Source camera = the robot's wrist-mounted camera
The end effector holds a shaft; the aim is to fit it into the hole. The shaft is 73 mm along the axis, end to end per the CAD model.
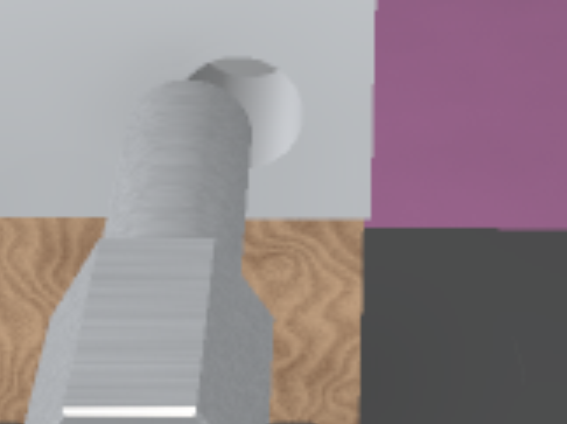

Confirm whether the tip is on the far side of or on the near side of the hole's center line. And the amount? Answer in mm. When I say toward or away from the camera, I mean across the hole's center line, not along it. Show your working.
Tip at (189,133), hole at (239,113)
Gap along the axis ≈ 2.5 mm
Pushed straight in, it lands at (190,125)
Its miss has a component of 17.4 px to the far side
Scale that way ≈ 5.79 px/mm
Offset = 17.4 / 5.79 = 3.0 mm
So: 3.0 mm to the far side
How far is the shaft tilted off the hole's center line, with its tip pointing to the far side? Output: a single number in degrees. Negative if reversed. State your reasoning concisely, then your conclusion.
If it were straight, the shaft would be seen about 31° from end-on
It's seen about 33° from end-on
Its rear end leans 33 - 31 = 2° to the far side, so its tip points to the near side
So: -2
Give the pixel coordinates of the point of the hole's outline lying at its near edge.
(246,57)
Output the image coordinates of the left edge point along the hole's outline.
(175,105)
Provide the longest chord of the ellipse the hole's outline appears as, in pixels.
128
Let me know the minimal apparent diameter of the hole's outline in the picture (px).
111
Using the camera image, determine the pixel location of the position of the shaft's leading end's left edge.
(126,126)
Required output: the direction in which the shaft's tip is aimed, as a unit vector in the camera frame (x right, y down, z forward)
[0.00, -0.49, 0.87]
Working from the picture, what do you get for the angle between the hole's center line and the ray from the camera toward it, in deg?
30
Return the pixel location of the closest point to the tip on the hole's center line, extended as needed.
(238,122)
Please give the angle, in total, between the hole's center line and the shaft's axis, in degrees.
2
